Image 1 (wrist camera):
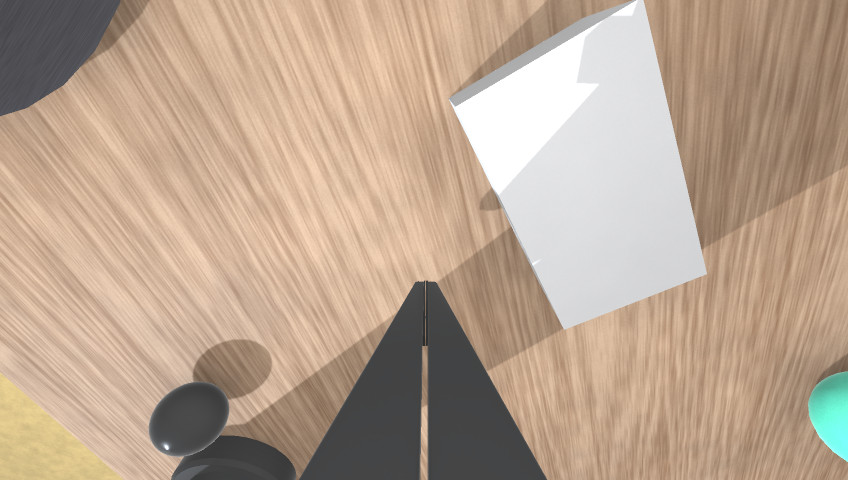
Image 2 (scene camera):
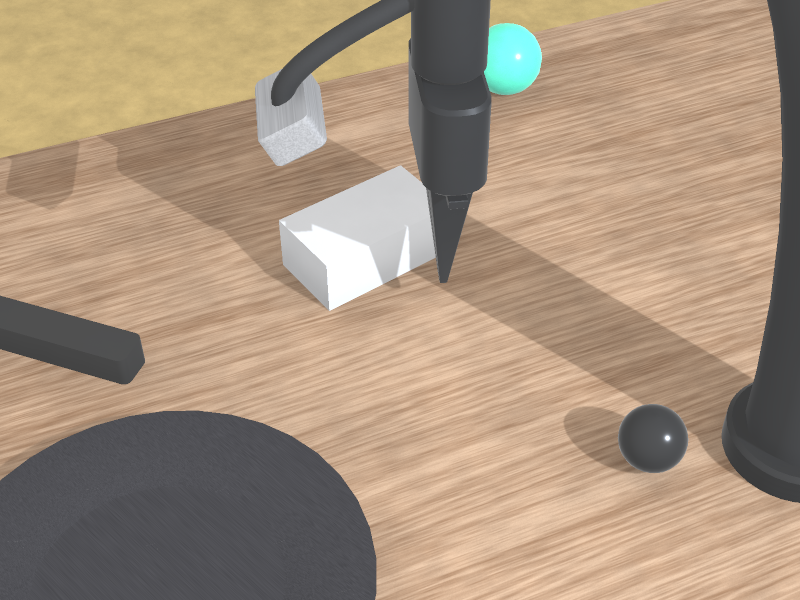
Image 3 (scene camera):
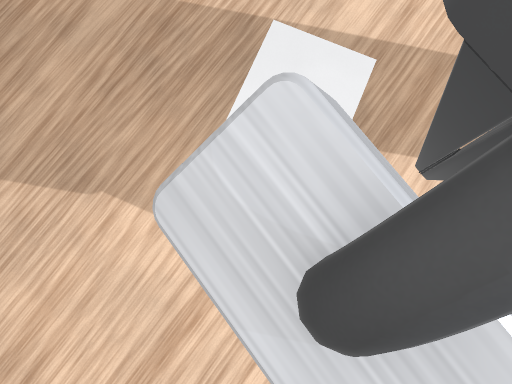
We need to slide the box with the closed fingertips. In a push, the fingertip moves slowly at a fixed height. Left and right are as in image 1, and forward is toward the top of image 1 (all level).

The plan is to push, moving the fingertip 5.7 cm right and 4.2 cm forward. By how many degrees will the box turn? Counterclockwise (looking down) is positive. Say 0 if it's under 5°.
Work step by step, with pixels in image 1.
The push goes from (425, 285) to (563, 201).
In image 1, it goes mostly right.
The center of mass is at (572, 182). Projected to the push's height, it's at (581, 189).
The push's line passes through the center of mass.
Pushing right, through the center of mass, slides it with almost no turn.
Answer: 0

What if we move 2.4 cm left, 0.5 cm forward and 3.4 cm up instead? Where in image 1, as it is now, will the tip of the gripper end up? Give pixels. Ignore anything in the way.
(362, 323)

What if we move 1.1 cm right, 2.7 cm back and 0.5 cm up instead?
(447, 335)

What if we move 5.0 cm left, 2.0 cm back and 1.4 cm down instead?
(333, 301)
